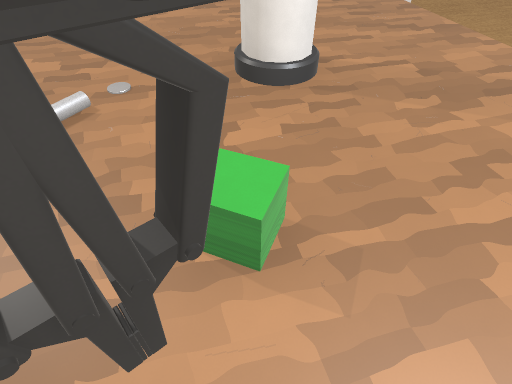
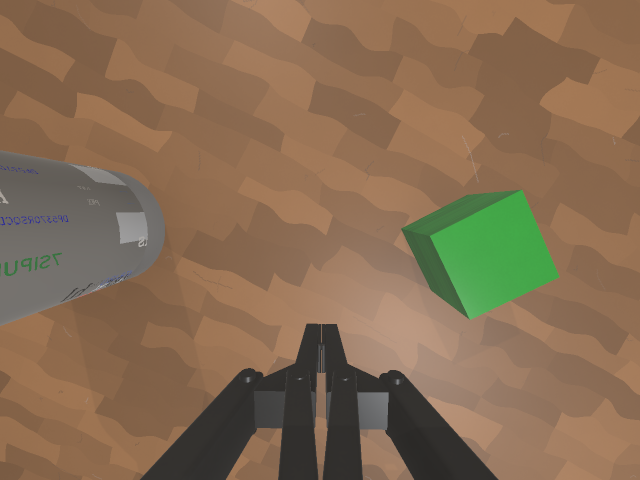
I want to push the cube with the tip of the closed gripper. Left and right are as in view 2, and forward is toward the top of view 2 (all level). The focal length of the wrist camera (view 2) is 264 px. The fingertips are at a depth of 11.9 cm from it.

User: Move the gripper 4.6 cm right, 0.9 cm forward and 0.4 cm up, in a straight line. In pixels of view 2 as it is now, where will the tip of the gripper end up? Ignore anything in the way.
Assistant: (428, 321)

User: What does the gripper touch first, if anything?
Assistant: Nothing

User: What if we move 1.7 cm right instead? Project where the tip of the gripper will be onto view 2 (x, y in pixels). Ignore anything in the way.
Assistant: (359, 336)
